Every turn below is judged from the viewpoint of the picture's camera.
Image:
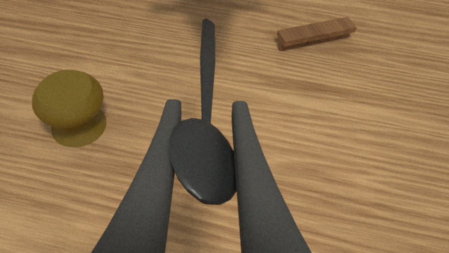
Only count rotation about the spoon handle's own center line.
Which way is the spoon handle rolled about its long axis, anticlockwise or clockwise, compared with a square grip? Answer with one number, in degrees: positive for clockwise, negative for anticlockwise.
30

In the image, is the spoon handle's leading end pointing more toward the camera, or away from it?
Away
